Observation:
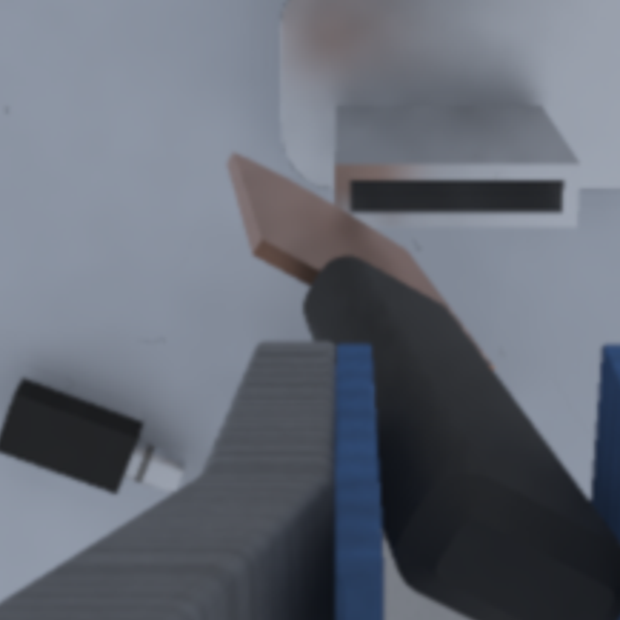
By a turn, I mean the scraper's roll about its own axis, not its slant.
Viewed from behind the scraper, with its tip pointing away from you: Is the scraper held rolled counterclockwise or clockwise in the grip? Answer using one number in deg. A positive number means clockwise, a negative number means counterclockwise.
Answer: 31
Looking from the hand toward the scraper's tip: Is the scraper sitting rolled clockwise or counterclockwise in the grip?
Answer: clockwise
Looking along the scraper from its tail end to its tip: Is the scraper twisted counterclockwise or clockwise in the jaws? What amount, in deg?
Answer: clockwise, 31 degrees
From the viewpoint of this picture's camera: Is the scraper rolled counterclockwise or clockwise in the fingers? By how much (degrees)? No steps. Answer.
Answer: clockwise, 31 degrees
